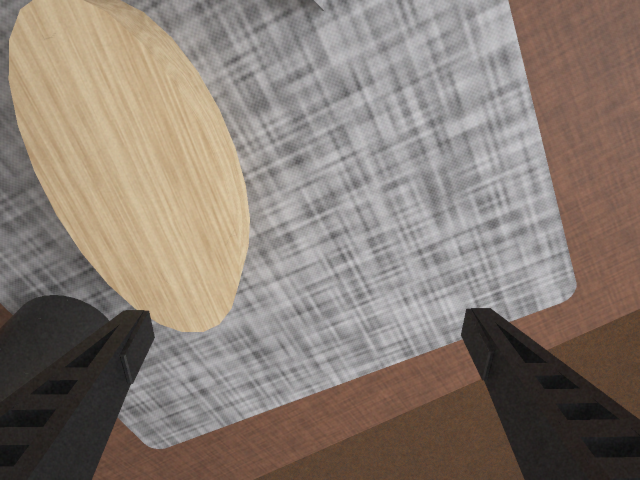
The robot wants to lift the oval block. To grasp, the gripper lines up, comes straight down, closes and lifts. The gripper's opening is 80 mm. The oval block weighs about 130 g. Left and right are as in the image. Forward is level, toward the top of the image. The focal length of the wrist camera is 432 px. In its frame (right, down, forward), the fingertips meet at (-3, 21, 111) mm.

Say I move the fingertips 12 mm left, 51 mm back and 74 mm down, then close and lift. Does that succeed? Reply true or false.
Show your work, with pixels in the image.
Open fingertips: (197, 311) and (370, 310)
Their height above the table: 19 mm
Way in: a finger hits the oval block at (187, 331).
Answer: false

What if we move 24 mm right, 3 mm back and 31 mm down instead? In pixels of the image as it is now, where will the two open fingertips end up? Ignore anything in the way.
(260, 268) and (504, 267)

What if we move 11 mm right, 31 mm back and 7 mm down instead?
(213, 389) and (474, 386)

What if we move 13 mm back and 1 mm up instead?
(159, 365) and (457, 362)

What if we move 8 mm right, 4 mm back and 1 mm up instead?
(185, 337) and (490, 335)

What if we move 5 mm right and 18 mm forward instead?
(160, 263) and (494, 262)

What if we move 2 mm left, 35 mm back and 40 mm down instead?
(197, 330) and (409, 329)

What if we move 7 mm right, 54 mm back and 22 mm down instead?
(219, 402) and (440, 400)
